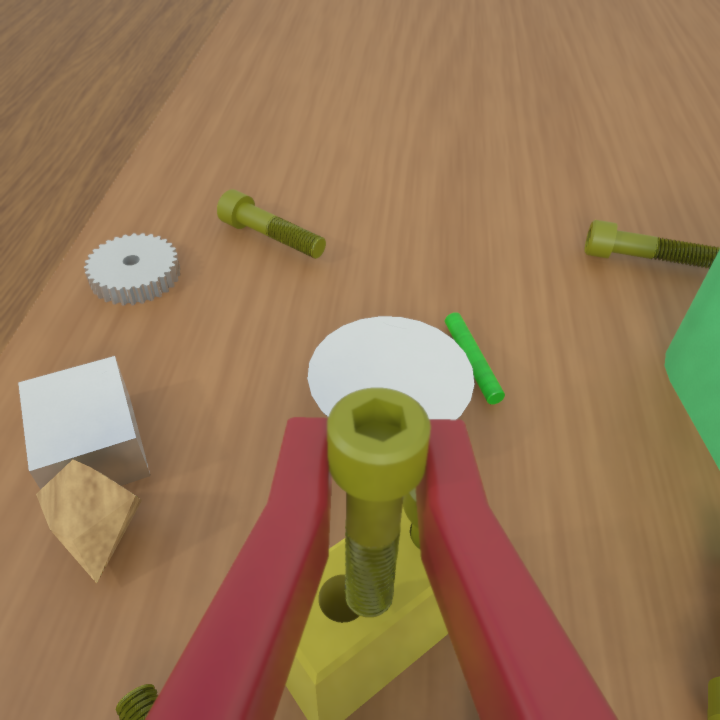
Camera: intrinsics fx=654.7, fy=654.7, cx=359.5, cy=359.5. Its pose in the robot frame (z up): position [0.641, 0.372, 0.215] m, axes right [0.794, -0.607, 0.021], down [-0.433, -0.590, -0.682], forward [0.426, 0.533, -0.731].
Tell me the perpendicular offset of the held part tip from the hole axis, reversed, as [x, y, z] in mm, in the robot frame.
[-3.6, 5.8, 0.0]

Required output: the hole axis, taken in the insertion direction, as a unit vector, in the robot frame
[0.00, 0.00, -1.00]

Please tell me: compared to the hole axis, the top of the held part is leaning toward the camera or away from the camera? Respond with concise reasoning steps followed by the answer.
If it were straight, the held part would be seen about 23° from end-on
It's seen about 28° from end-on
Its top leans 28 - 23 = 5° away from the camera, so its lower end points toward the camera
Final answer: Away

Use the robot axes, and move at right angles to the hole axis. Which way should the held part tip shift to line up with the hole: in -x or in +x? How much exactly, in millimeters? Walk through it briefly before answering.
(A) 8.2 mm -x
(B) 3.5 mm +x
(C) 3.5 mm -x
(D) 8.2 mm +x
Move right ≈ -6.4 mm, along [0.77, -0.63, 0.00]
Move away from the camera ≈ 2.3 mm, along [0.63, 0.77, 0.00]
x: -6.4 × 0.77 + 2.3 × 0.63 = -3.5 mm
Final answer: C

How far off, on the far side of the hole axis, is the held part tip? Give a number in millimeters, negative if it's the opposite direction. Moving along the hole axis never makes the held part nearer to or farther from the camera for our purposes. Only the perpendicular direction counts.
-2.3

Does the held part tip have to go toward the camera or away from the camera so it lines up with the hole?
Away

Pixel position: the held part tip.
(368, 595)

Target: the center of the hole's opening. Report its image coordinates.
(343, 597)

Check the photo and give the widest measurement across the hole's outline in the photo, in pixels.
49

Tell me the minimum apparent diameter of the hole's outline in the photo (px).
48

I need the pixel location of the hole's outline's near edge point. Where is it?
(341, 622)

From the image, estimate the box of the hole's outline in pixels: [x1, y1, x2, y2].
[318, 574, 367, 622]

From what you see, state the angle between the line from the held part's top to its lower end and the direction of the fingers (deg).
90

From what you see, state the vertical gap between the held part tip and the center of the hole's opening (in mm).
7.3

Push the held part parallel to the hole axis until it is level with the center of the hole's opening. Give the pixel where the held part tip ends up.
(368, 607)
